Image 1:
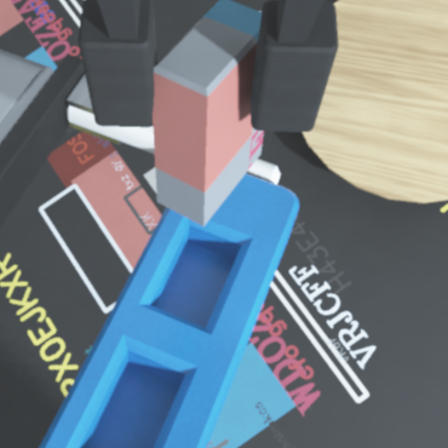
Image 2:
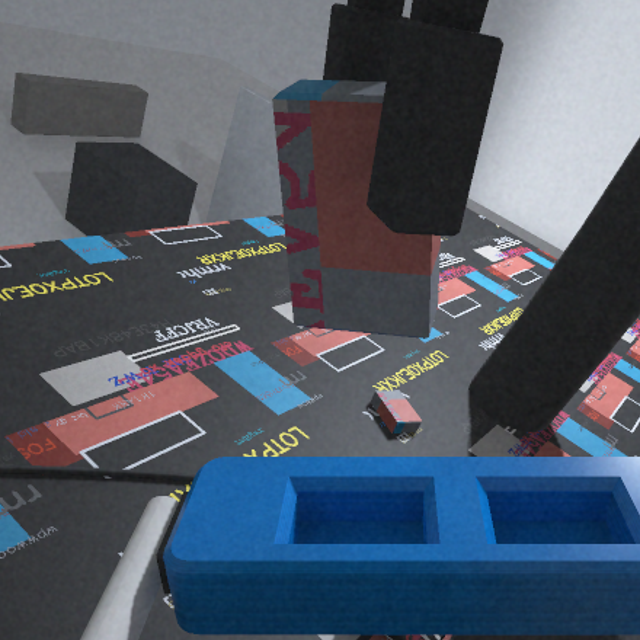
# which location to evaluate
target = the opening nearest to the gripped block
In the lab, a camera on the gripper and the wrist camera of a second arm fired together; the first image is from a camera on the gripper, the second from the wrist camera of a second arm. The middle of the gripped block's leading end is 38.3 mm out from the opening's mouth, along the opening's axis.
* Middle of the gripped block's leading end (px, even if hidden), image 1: [210, 179]
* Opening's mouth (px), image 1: [197, 269]
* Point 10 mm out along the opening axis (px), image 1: [201, 247]
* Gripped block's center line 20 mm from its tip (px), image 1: [213, 105]
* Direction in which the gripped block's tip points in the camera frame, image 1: [0.03, 0.61, 0.79]
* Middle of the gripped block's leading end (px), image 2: [367, 318]
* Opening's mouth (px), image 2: [359, 507]
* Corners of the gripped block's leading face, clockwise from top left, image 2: [316, 300], [432, 310], [424, 338], [300, 326]
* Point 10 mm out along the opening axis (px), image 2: [357, 463]
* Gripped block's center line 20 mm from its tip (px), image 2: [364, 194]
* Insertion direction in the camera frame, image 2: [0.00, 0.89, 0.45]
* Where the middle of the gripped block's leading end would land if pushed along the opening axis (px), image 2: [371, 507]
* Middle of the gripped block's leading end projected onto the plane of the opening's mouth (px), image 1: [194, 277]
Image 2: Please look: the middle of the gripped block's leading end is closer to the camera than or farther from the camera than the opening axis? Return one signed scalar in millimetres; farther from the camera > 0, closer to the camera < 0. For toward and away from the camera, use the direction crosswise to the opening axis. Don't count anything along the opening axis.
-0.1
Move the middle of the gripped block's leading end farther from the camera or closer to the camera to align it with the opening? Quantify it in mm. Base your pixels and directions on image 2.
0.1 mm farther
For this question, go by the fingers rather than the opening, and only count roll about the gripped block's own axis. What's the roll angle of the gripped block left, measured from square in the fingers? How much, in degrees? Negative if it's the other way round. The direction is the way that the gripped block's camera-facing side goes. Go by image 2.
31
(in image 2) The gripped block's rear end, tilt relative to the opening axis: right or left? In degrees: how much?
1 degree left
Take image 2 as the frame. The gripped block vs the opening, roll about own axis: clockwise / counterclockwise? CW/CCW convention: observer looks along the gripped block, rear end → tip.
Clockwise
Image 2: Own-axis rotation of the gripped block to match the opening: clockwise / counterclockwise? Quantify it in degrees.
11 degrees counterclockwise
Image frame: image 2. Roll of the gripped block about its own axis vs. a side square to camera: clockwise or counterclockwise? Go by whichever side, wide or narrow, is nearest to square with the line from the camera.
Clockwise
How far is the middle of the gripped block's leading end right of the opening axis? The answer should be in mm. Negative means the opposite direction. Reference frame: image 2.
2.2
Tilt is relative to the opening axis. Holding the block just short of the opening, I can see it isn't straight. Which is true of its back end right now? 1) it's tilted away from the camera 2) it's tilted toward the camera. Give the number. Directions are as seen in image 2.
2
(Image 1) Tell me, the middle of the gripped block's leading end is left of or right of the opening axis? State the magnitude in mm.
0.5 mm left
